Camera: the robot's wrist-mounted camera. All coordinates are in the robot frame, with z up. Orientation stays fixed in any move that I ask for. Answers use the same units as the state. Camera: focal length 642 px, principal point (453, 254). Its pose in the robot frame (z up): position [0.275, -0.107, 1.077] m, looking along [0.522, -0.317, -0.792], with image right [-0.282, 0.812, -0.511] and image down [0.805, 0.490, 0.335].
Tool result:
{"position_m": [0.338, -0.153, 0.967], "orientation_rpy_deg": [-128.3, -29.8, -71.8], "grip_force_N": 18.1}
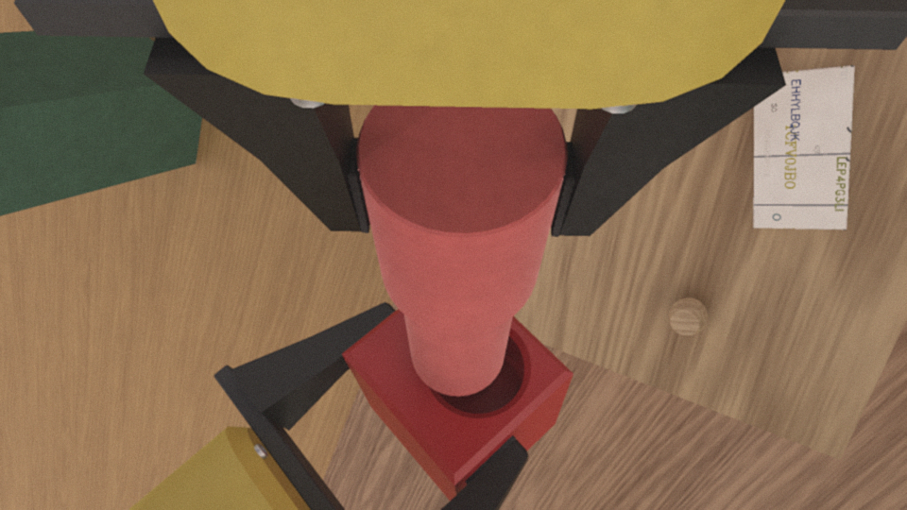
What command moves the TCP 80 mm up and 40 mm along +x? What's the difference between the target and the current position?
[0.040, 0.000, 0.080]
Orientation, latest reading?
[-128.3, -29.8, -71.8]
